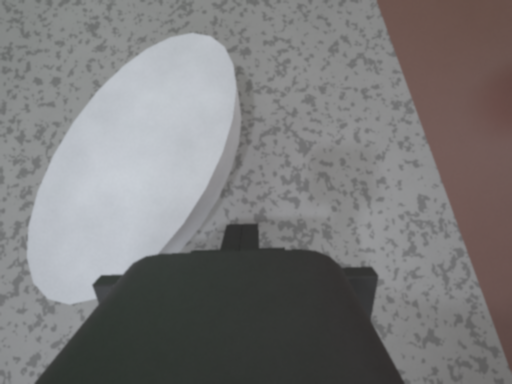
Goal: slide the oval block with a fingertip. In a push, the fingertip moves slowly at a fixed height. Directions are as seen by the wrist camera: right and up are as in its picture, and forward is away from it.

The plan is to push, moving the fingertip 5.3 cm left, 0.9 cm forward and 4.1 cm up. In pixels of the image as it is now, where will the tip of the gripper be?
[156, 165]

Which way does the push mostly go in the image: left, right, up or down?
left

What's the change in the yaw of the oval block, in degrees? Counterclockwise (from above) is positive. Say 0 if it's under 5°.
0
